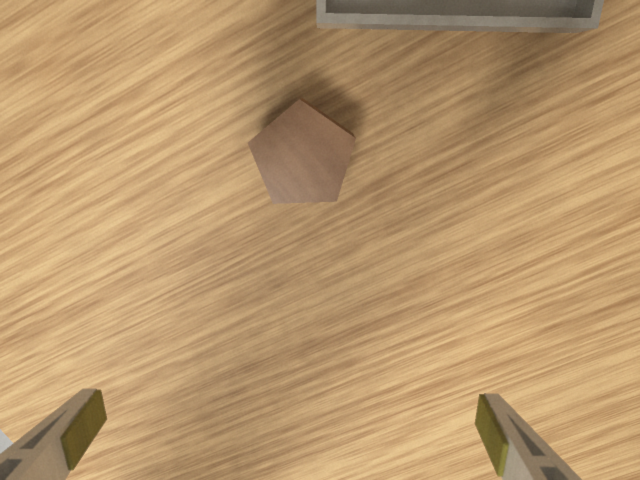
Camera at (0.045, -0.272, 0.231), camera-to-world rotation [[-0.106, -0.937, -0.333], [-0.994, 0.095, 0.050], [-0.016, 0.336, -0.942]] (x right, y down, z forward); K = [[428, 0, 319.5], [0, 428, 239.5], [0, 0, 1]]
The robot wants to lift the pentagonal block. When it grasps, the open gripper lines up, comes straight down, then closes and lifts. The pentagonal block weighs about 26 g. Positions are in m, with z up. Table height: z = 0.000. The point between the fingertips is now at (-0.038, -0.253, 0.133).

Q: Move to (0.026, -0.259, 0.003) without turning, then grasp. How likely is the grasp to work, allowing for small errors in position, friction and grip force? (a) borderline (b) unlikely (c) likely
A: c
